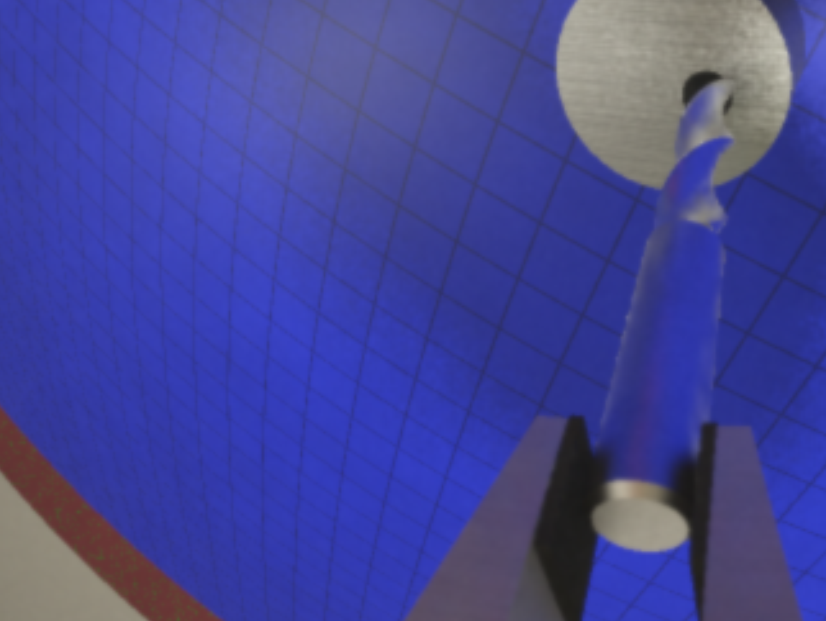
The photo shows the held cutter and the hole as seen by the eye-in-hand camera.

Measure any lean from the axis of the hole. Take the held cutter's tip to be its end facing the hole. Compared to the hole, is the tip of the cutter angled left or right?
Left.

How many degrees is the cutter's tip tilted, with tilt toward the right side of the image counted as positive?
-8°

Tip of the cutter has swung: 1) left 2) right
1

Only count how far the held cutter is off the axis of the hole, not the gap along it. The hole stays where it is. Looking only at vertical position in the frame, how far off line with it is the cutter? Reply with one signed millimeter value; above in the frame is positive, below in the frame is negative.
+1.2 mm

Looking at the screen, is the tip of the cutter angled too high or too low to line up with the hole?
Too high

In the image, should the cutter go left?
Yes
